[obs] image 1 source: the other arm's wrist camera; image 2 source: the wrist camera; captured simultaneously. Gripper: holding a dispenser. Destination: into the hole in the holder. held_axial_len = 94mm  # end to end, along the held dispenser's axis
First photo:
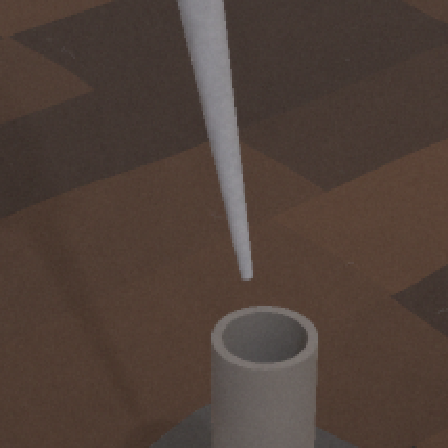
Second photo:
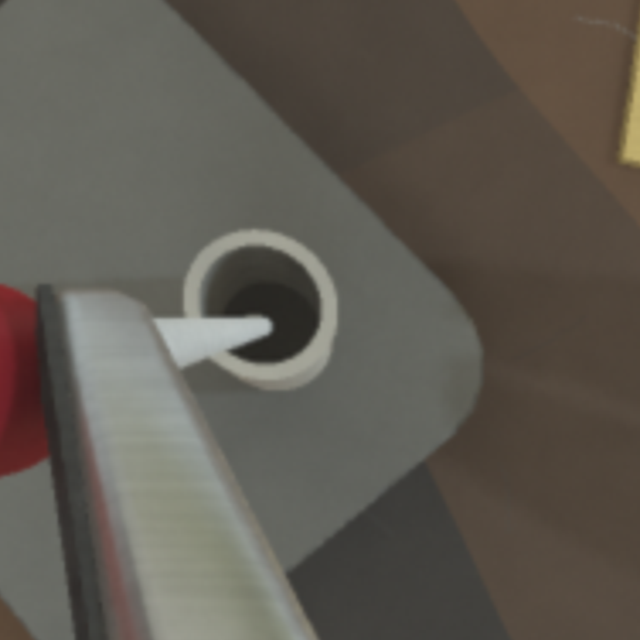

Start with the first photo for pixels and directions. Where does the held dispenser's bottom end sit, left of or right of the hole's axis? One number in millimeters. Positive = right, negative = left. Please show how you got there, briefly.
Tip at (247, 277), hole at (264, 337)
Gap along the axis ≈ 8.7 mm
Pushed straight in, it lands at (246, 340)
Its miss has a component of 18.0 px left
Scale that way ≈ 8.86 px/mm
Offset = 18.0 / 8.86 = 2.0 mm
=> -2.0
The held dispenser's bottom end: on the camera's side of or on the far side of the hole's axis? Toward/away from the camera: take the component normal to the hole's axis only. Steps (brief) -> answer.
Tip at (247, 277), hole at (264, 337)
Gap along the axis ≈ 8.7 mm
Pushed straight in, it lands at (246, 340)
Its miss has a component of 3.9 px towards the camera
Scale that way ≈ 5.32 px/mm
Offset = 3.9 / 5.32 = 0.7 mm
=> camera's side
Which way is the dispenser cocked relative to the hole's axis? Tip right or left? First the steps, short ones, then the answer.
Tip at (247, 277)
20 mm back along its center line: (217, 100)
If it were straight, that would be at (248, 117)
The difference has a component of 31.9 px left
At about 9.61 px/mm, that's 31.9 / 9.61 = 3.3 mm
Its top leans asin(3.3 / 20) = 9° that way, so its tip points right
=> right
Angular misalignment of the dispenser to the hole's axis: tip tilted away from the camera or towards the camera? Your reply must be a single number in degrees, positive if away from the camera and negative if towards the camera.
-15
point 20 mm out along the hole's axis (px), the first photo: (267, 186)
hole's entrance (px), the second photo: (259, 304)
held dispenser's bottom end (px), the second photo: (262, 326)
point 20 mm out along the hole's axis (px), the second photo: (253, 290)
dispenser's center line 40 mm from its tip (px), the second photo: (63, 363)
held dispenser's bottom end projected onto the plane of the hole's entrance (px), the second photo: (264, 330)
